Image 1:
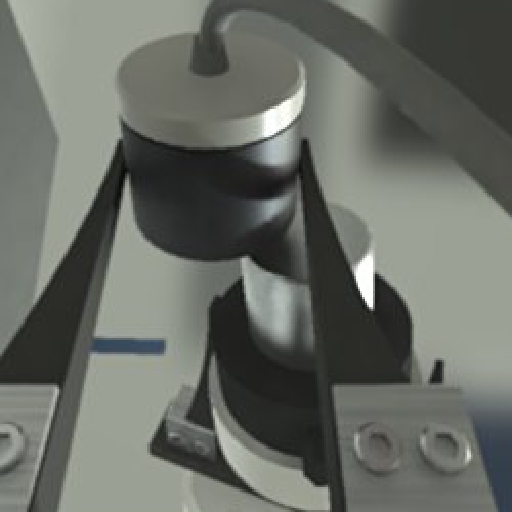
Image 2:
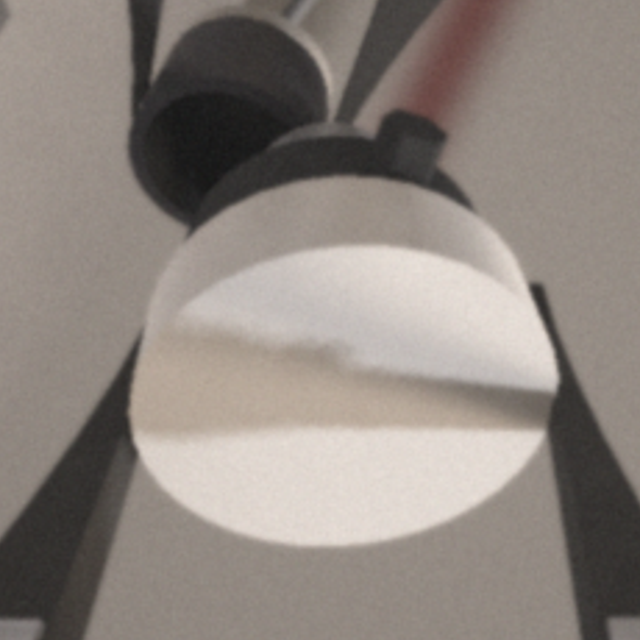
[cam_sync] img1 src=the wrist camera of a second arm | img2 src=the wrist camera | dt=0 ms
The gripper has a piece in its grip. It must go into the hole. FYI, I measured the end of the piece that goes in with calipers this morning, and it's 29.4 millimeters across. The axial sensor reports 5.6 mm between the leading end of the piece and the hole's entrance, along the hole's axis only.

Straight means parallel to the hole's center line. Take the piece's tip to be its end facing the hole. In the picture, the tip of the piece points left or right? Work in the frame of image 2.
left

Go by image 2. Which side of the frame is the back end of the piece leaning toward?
Right

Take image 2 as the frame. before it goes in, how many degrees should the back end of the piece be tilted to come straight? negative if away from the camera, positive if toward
-6°

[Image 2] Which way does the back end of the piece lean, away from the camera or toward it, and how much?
Toward the camera, 6 degrees.
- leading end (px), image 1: (305, 235)
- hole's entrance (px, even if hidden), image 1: (215, 202)
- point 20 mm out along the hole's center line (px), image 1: (217, 265)
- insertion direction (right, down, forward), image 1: [0.00, -0.82, -0.57]
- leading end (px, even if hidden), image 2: (330, 191)
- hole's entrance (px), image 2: (224, 164)
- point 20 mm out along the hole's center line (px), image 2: (203, 227)
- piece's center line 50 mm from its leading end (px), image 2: (348, 380)
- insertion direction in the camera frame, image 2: [-0.01, -0.65, 0.76]
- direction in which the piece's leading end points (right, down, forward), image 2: [-0.14, -0.60, 0.79]
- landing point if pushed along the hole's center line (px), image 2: (332, 175)
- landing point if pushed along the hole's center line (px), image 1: (306, 216)
